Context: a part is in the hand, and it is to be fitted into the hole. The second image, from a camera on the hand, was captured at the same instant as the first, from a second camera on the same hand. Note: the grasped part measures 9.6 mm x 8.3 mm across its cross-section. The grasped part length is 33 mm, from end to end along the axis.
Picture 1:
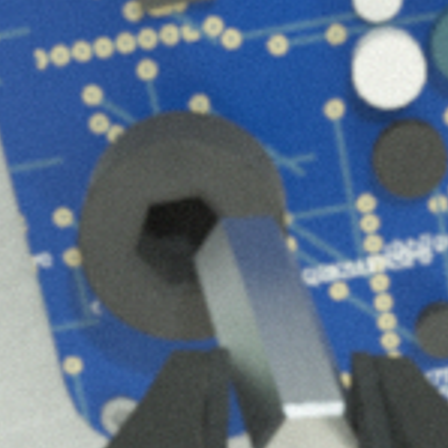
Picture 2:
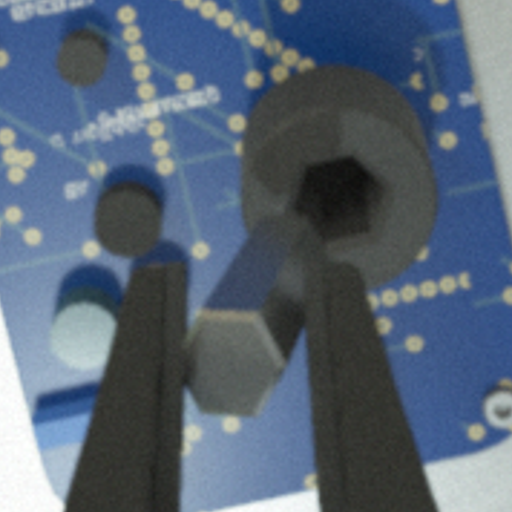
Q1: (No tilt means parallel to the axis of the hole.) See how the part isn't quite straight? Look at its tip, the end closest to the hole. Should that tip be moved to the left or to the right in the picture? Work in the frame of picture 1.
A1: Right

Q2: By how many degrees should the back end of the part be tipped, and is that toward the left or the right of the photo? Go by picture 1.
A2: 10°, toward the left.

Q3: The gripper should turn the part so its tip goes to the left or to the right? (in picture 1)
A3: So the tip goes to the right.

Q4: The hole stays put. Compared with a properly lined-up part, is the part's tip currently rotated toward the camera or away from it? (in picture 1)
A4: The tip is rotated 11° toward the camera.

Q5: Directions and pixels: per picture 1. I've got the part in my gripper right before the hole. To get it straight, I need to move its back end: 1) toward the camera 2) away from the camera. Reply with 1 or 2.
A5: 1

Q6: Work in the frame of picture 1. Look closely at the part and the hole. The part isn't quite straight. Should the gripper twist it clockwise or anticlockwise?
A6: anticlockwise

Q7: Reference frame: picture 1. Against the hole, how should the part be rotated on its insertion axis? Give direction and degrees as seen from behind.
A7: Anticlockwise 13°

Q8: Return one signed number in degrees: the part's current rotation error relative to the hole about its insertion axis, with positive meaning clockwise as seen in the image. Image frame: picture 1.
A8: 13

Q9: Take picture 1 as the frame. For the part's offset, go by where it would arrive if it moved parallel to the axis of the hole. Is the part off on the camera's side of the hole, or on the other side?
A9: the camera's side

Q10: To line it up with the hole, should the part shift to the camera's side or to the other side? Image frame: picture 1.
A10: the other side

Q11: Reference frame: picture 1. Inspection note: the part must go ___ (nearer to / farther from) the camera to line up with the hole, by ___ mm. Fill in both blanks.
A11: Farther from, 2.1 mm

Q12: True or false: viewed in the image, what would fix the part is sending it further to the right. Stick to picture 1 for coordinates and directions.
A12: False

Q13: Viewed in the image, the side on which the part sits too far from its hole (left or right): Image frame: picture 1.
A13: Right
